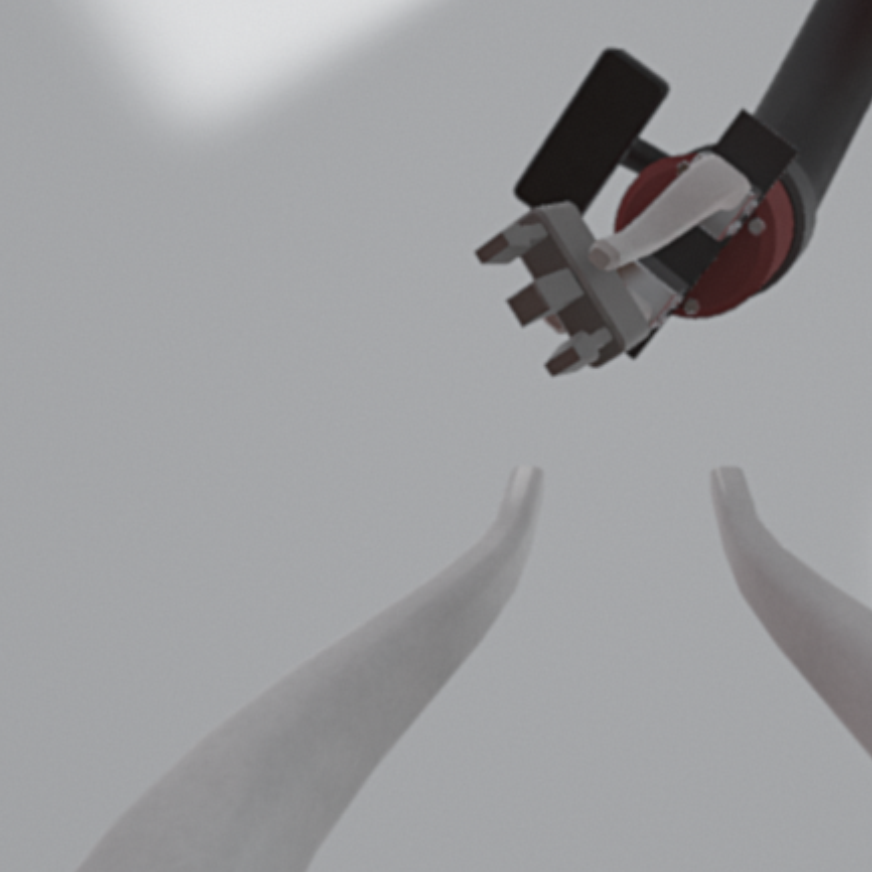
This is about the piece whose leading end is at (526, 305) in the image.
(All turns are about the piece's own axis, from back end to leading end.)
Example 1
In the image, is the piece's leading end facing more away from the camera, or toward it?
Toward
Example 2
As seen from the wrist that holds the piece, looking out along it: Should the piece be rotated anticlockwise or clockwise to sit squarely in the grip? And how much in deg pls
Clockwise, 19°
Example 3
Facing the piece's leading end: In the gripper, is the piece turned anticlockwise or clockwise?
Clockwise
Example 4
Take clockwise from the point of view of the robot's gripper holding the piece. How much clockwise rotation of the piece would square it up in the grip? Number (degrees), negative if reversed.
19
